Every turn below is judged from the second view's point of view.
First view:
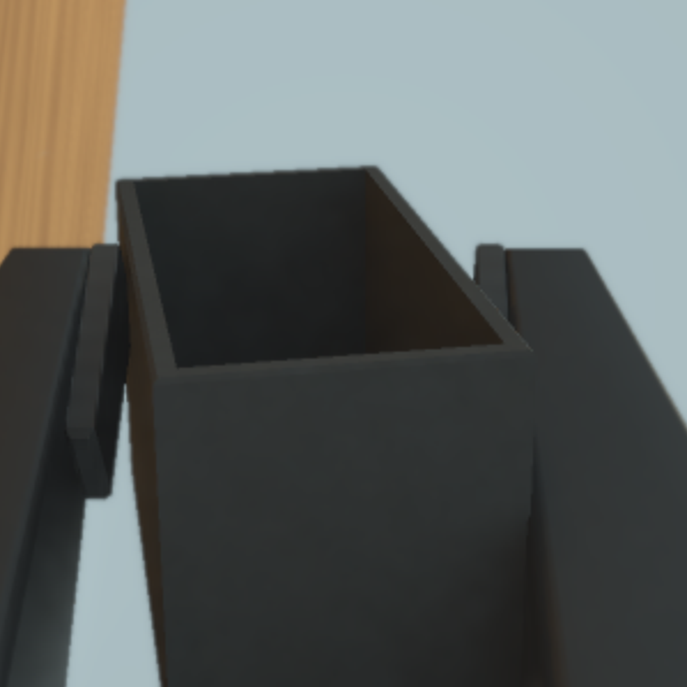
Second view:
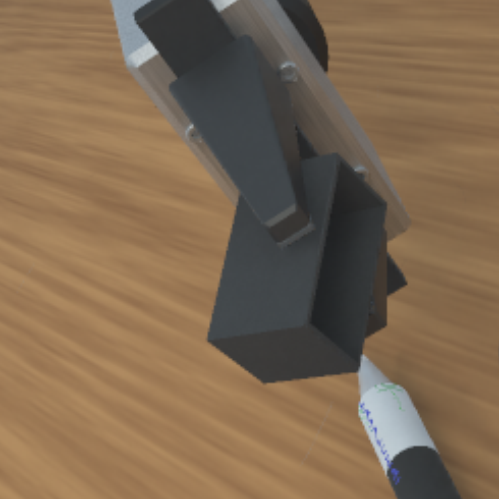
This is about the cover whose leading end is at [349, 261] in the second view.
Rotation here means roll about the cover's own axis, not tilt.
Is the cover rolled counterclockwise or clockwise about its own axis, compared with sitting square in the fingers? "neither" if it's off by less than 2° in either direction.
Counterclockwise
